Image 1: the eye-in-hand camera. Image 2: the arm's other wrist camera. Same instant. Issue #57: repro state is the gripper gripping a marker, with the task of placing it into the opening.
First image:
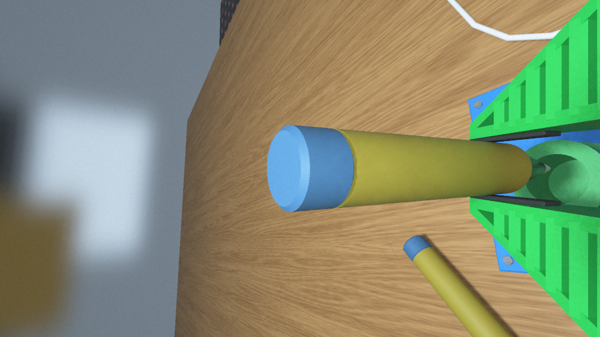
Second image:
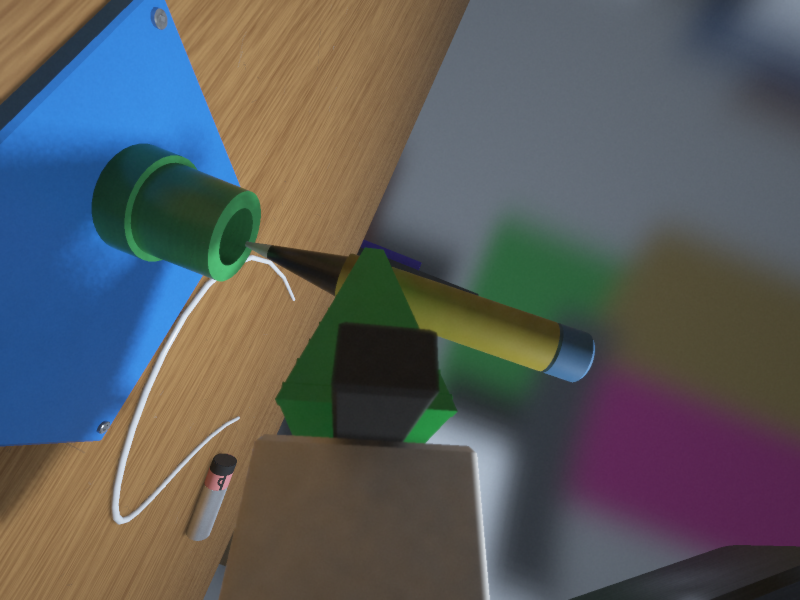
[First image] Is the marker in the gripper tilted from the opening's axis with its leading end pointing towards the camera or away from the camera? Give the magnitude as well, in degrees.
away, 1 deg

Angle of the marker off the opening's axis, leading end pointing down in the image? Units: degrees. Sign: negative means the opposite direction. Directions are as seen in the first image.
-5

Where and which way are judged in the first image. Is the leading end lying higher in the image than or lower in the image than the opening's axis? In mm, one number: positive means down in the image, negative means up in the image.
-3

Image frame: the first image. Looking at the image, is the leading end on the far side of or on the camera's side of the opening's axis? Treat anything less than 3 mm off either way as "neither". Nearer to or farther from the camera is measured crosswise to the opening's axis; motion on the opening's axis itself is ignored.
neither
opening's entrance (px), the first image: (554, 179)
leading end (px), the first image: (548, 168)
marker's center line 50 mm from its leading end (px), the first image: (466, 168)
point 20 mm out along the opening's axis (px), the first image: (527, 174)
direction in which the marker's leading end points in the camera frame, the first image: [0.87, 0.00, 0.50]
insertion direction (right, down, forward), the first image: [0.87, 0.09, 0.49]
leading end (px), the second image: (246, 243)
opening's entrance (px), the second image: (237, 237)
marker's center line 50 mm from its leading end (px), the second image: (402, 297)
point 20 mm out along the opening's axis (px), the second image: (300, 262)
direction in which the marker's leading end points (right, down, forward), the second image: [-0.95, -0.32, 0.05]
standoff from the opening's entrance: 2 mm
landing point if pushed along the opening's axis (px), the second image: (241, 241)
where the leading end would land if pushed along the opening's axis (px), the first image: (550, 168)
